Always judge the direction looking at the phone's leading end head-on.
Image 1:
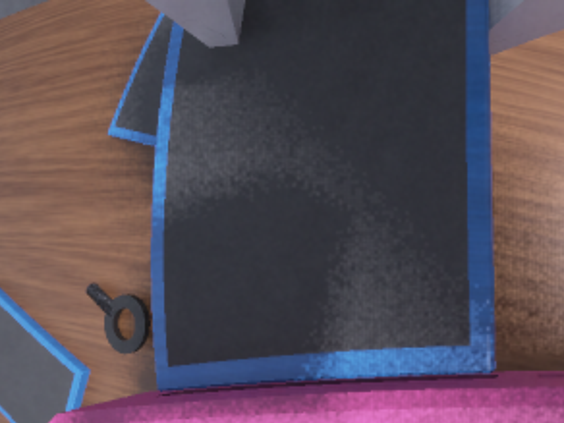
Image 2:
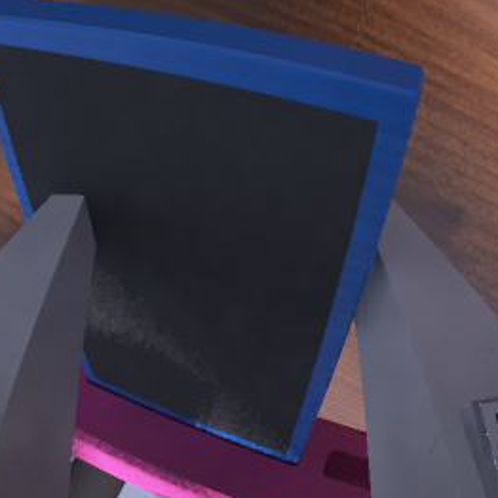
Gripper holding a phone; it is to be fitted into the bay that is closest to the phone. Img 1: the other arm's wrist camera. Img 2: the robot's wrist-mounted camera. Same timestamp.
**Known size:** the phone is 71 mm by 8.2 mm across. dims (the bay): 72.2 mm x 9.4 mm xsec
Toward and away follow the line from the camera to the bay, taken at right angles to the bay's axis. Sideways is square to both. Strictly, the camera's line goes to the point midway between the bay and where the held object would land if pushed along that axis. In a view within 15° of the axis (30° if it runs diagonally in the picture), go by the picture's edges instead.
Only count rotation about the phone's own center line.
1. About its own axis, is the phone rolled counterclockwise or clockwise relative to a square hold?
Counterclockwise
